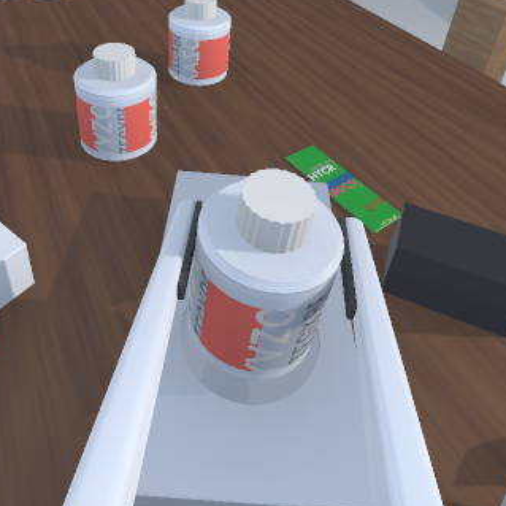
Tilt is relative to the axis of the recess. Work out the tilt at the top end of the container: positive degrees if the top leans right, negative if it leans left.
+3°

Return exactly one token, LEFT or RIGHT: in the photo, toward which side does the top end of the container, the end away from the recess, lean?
RIGHT

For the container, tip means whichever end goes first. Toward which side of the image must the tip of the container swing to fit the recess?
Right
